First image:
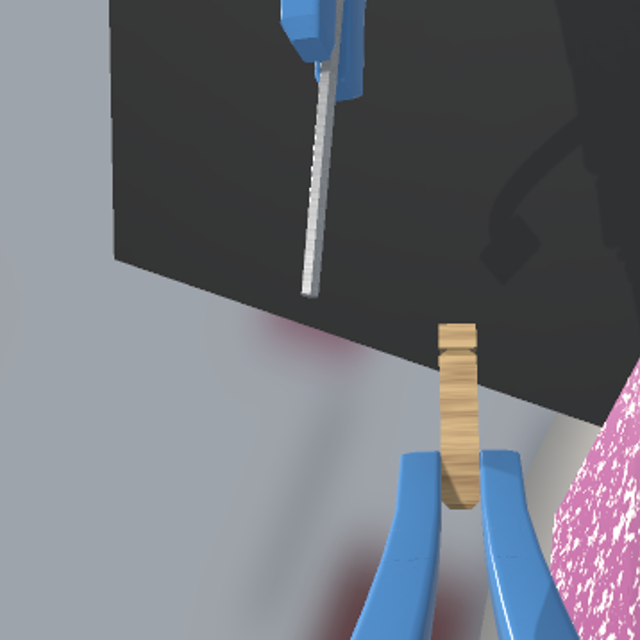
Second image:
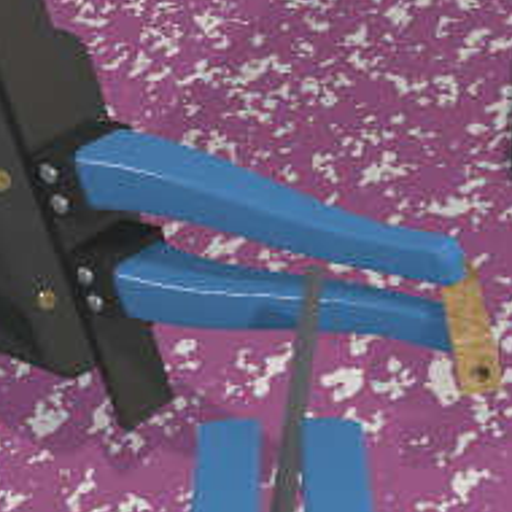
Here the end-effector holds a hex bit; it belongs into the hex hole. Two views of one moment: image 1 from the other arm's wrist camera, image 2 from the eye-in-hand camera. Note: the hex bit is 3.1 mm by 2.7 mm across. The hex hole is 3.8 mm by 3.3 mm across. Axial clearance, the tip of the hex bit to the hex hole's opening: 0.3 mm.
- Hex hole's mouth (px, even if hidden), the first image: [457, 327]
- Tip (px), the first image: [309, 296]
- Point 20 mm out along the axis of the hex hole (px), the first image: [455, 232]
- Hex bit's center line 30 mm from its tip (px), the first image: [325, 119]
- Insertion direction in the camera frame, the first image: [0.02, 0.99, -0.11]
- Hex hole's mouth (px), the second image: [479, 375]
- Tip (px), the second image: [315, 271]
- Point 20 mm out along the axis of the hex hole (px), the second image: [496, 447]
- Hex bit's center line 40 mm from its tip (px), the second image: [290, 448]
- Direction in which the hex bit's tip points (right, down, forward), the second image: [0.10, -0.66, 0.75]
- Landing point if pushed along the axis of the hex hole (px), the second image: [315, 270]
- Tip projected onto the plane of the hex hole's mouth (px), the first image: [309, 298]
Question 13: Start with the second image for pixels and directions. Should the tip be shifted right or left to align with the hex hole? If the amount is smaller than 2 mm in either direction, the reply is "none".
Right
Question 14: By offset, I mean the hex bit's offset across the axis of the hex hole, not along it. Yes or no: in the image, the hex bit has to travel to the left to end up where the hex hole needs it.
No
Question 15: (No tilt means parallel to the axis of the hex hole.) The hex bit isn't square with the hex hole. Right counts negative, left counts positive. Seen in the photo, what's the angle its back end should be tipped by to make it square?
-6°
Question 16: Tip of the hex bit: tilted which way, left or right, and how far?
6° to the right
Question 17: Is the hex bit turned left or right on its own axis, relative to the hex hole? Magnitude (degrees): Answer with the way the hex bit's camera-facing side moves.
Hard to tell from this view: probably between 4° left and 29° right. A closer look or another angle would help.
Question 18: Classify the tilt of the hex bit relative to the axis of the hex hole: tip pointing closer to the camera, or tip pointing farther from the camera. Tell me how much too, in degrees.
Closer, 6°
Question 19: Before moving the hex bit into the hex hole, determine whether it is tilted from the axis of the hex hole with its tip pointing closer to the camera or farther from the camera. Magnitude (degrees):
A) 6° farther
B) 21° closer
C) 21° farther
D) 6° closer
D
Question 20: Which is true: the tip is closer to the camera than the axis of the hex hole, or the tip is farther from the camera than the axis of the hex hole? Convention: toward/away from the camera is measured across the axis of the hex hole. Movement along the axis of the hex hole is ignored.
Closer
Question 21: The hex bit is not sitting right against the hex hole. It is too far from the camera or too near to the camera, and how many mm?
Too near to the camera, by 23.9 mm.
